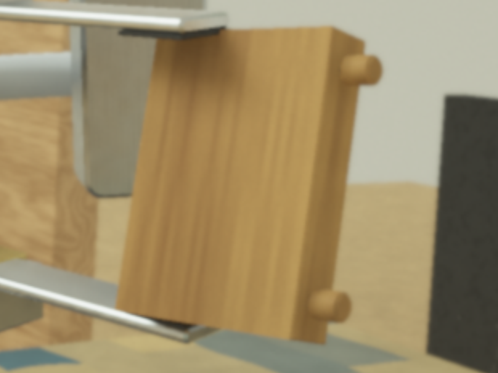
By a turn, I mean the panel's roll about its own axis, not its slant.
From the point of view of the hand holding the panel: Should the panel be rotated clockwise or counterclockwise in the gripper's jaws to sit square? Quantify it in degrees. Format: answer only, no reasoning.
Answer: 20 degrees clockwise

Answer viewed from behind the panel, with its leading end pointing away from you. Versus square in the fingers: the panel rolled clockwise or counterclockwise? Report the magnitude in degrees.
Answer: 20 degrees counterclockwise
